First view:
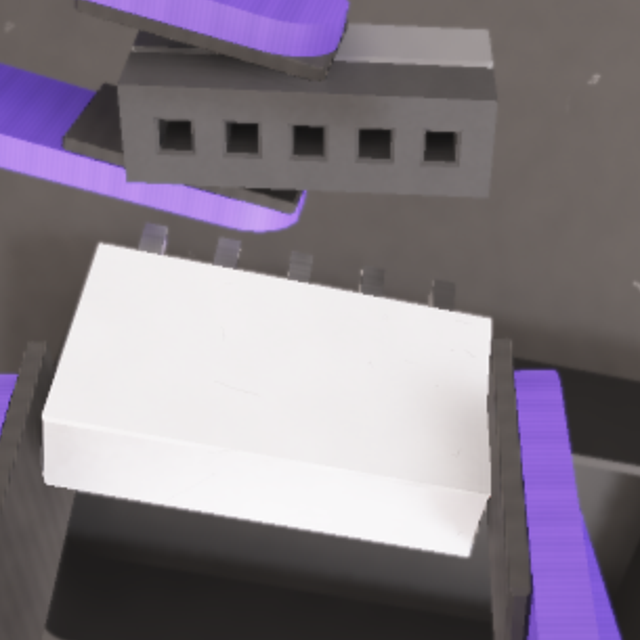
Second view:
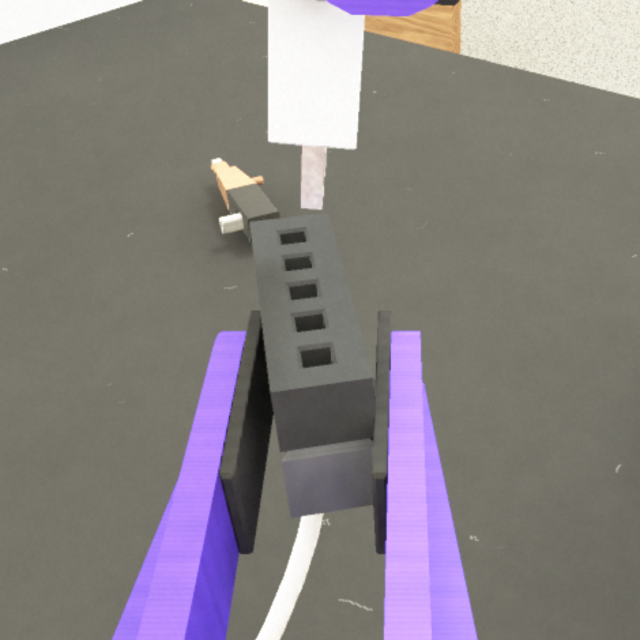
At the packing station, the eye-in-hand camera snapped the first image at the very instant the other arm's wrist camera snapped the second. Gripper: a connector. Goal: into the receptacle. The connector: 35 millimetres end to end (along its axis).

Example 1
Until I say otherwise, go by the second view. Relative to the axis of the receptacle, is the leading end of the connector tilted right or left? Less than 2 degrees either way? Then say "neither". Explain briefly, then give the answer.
Leading end at (318, 143)
10 mm back along its center line: (321, 65)
If it were straight, that would be at (310, 64)
The difference has a component of 10.4 px right
At about 8.33 px/mm, that's 10.4 / 8.33 = 1.2 mm
Its tail end leans asin(1.2 / 10) = 7° that way, so its leading end points left
Answer: left

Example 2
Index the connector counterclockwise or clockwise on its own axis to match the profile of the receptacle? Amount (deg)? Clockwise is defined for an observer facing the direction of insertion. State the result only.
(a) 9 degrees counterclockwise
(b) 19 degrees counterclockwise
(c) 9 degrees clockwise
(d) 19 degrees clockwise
a

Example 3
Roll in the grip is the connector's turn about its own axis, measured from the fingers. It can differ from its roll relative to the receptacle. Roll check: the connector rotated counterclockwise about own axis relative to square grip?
no

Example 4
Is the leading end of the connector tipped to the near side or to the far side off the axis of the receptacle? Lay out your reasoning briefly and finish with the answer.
If it were straight, the connector would be seen about 67° from end-on
It's seen about 66° from end-on
Its tail end leans 67 - 66 = 1° to the near side, so its leading end points to the far side
Answer: far side
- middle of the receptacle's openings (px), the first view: (308, 142)
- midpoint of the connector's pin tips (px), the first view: (301, 261)
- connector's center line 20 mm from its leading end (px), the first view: (281, 383)
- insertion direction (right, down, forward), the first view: [0.00, -0.64, 0.77]
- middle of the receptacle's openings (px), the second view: (303, 289)
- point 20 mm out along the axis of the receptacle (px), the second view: (287, 155)
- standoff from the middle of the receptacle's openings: 21.0 mm
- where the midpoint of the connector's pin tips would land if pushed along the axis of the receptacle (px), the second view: (332, 284)
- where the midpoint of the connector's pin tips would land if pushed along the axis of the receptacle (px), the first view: (311, 174)
